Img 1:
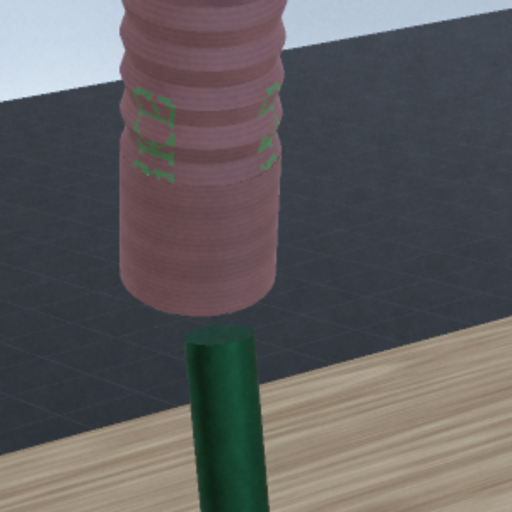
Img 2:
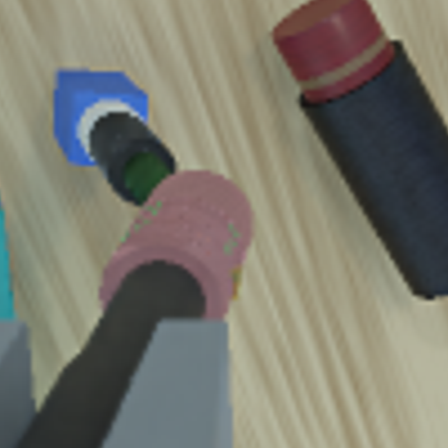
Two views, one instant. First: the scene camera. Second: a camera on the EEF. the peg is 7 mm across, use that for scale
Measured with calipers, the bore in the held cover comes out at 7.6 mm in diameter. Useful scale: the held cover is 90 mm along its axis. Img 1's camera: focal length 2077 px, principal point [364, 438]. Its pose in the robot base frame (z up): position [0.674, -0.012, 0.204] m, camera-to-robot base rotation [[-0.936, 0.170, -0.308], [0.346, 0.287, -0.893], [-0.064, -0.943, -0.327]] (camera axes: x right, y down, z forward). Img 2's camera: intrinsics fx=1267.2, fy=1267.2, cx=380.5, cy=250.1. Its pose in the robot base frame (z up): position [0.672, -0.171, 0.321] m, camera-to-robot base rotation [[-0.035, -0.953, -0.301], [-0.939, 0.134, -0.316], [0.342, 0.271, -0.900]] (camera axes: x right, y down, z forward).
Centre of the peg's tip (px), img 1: [219, 334]
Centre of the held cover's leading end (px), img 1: [197, 274]
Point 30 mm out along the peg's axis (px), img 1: [191, 28]
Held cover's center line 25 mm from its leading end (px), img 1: [202, 43]
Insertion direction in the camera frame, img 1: [0.06, 0.94, 0.33]
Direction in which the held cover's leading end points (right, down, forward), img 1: [-0.07, 0.79, 0.61]
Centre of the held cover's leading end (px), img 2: [199, 222]
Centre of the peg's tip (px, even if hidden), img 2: [182, 221]
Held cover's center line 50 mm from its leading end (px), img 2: [131, 365]
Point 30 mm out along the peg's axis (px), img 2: [231, 283]
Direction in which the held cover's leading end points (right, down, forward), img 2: [0.00, -0.31, 0.95]
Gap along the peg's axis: 6.1 mm
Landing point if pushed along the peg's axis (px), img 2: [190, 211]
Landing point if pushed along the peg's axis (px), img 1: [203, 333]
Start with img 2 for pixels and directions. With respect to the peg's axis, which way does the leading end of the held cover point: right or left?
Right
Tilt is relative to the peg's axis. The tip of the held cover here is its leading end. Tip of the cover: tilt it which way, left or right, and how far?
20.0° to the left
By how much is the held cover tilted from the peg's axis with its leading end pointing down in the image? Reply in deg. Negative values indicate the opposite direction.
-1.3
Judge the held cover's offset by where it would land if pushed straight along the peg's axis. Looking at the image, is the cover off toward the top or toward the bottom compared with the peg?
It's off toward the top of the image.
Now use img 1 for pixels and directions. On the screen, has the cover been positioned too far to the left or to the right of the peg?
It has been positioned too far to the left.
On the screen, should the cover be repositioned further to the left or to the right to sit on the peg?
It should be repositioned further to the right.
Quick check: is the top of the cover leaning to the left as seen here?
No.
